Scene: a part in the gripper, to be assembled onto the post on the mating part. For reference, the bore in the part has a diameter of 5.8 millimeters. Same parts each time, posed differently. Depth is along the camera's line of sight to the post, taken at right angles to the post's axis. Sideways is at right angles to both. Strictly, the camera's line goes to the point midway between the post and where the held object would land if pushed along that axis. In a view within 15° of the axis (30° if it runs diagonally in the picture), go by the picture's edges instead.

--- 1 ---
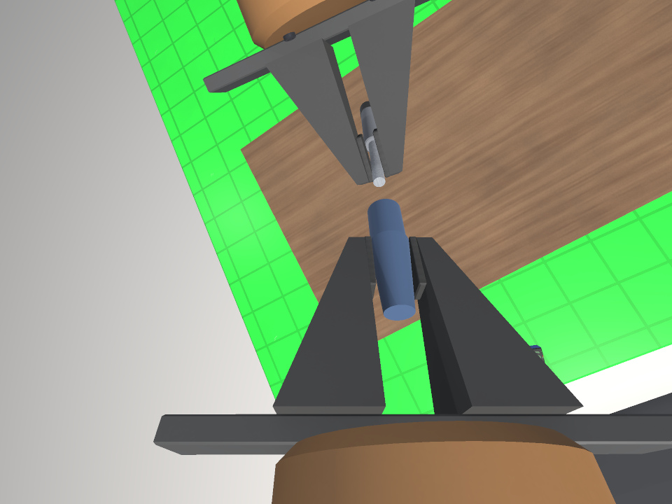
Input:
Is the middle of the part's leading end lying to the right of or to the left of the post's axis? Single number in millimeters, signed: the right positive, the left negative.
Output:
0.0
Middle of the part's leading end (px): (383, 210)
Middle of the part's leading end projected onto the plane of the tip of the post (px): (379, 182)
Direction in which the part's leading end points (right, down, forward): [0.00, -0.76, 0.65]

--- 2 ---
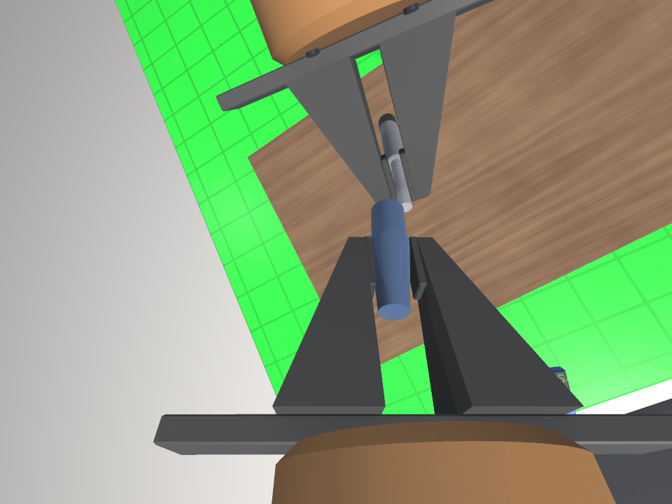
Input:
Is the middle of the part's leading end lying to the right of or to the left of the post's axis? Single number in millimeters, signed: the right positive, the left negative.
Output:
-7.6
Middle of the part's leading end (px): (387, 211)
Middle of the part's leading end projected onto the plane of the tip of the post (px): (386, 206)
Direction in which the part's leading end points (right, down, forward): [0.06, -0.75, 0.65]

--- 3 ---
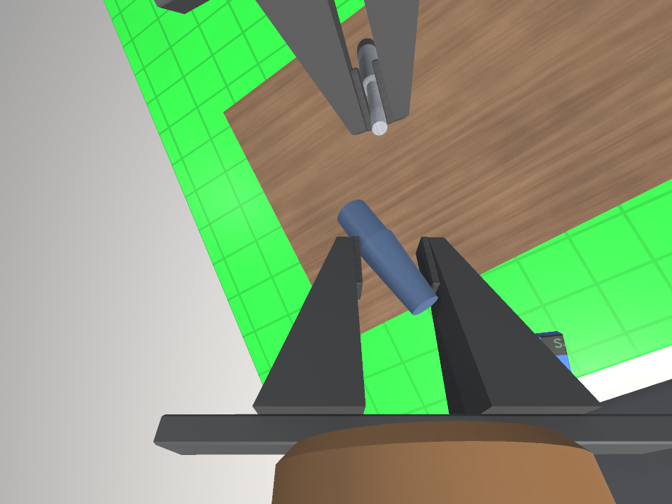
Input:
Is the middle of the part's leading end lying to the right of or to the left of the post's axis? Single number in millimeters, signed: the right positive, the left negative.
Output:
-13.4
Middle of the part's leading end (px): (351, 212)
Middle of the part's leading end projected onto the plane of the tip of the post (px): (350, 190)
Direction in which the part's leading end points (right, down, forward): [-0.48, -0.71, 0.51]

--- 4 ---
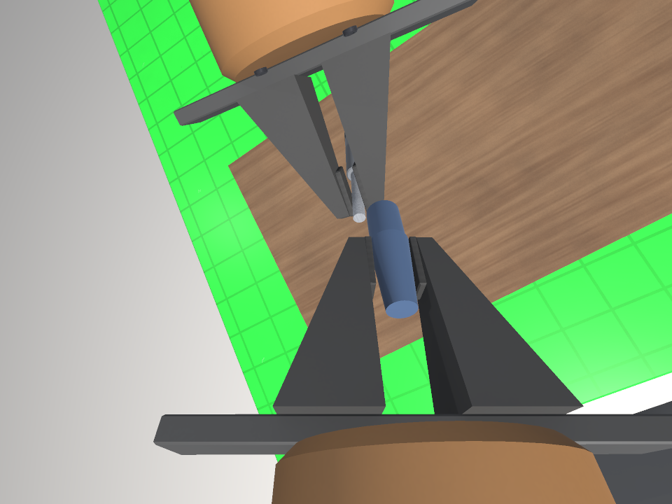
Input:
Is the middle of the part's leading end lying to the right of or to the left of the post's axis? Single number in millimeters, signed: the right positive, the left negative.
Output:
9.8
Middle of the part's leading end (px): (382, 212)
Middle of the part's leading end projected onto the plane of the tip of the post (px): (381, 208)
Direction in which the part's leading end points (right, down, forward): [-0.02, -0.72, 0.69]

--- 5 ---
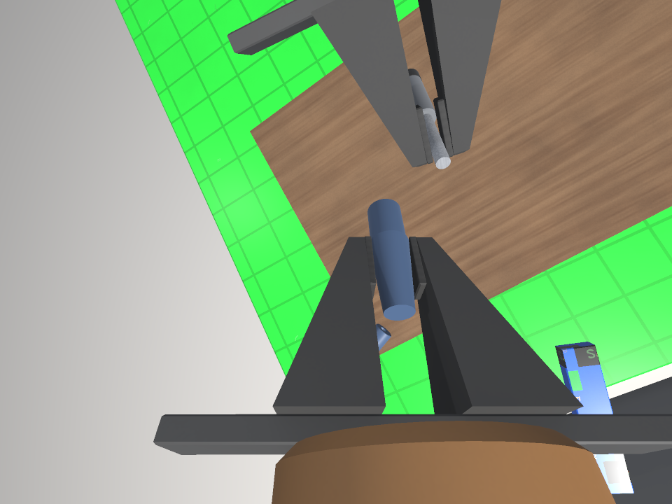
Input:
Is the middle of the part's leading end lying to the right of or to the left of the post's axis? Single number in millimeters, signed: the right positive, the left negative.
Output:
-26.2
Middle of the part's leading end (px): (383, 210)
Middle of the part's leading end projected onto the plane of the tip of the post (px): (382, 201)
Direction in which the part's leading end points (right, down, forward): [0.00, -0.76, 0.65]

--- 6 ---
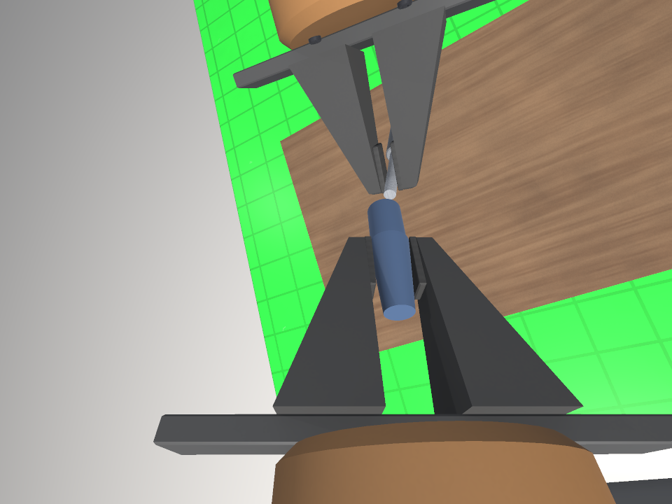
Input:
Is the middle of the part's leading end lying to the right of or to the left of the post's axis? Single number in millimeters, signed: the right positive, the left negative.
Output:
-1.5
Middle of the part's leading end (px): (383, 210)
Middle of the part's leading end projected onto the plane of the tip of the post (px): (386, 191)
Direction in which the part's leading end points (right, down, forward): [0.00, -0.76, 0.65]

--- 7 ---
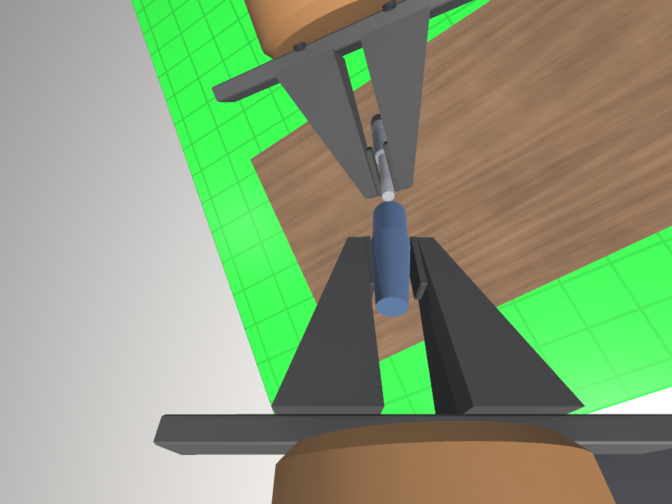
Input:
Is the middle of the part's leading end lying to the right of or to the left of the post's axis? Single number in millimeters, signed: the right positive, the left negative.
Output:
-0.5
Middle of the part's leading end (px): (389, 214)
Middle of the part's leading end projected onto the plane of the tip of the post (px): (387, 198)
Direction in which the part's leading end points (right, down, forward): [0.11, -0.69, 0.71]

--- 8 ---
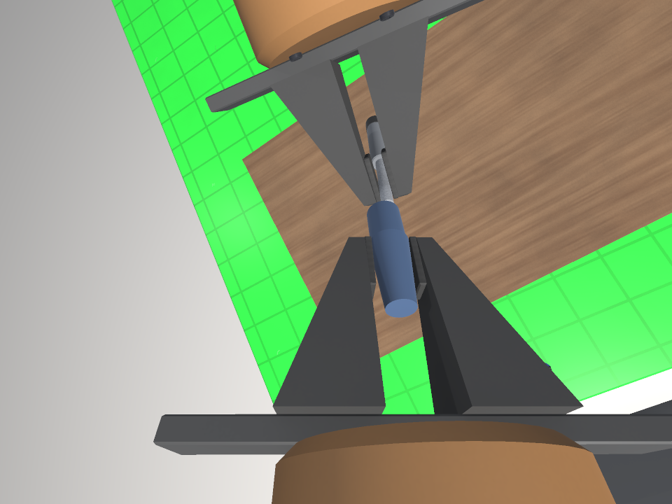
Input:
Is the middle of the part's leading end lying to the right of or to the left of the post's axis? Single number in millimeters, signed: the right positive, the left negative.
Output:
-2.6
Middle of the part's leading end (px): (382, 213)
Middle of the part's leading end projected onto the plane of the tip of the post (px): (381, 201)
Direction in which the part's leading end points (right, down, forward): [-0.01, -0.71, 0.71]
